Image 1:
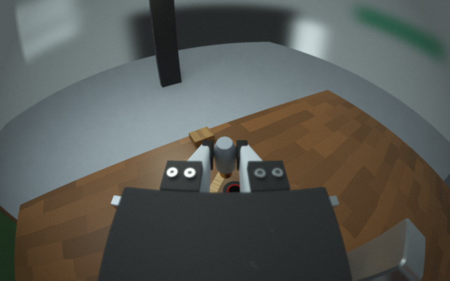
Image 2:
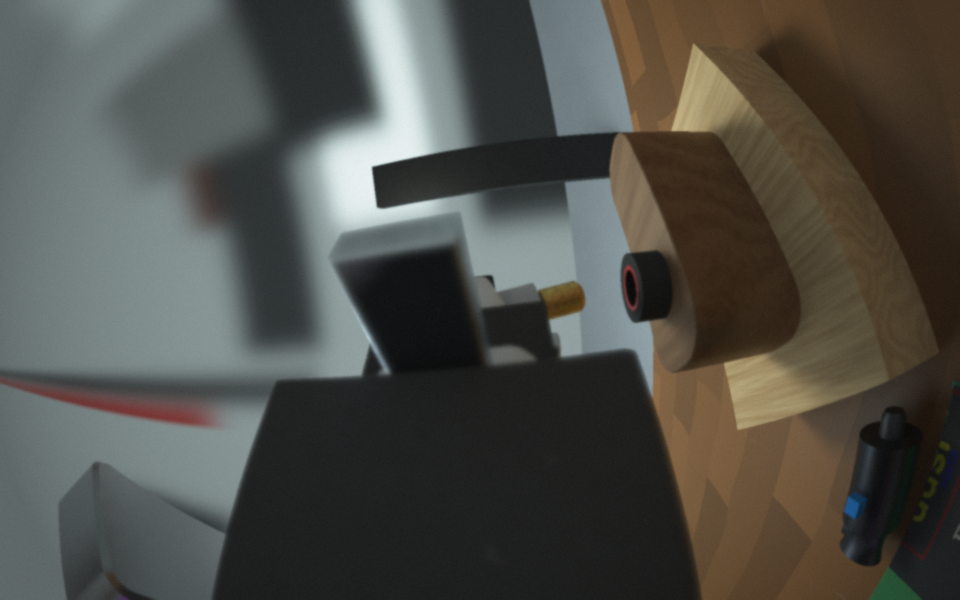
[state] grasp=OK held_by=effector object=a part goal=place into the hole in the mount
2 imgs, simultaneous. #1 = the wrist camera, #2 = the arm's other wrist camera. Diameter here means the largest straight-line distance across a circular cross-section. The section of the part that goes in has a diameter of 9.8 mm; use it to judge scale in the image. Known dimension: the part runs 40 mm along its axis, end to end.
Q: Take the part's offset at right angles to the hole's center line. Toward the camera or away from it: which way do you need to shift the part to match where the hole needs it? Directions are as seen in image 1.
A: Toward

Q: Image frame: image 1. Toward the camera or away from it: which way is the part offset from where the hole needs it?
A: Away

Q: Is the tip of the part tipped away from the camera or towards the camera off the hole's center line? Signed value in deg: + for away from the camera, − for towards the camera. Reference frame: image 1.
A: 10

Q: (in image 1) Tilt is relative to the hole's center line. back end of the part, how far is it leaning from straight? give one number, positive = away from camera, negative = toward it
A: -10°
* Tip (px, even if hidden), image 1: [226, 173]
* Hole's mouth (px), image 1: [234, 190]
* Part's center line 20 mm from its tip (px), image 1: [225, 160]
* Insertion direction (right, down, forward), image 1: [0.00, 0.75, 0.66]
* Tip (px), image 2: [581, 294]
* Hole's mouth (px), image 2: [630, 288]
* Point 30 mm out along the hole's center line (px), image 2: [526, 301]
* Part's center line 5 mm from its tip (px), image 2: [566, 299]
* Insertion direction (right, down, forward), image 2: [0.99, -0.12, -0.11]
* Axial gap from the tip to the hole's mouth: 12.7 mm
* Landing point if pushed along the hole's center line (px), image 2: [620, 290]
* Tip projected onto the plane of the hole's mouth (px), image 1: [225, 182]

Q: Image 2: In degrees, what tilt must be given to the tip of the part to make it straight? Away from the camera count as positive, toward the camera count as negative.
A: -6°

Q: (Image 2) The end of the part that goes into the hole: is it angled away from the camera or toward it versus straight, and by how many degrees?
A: Away from the camera, 6°
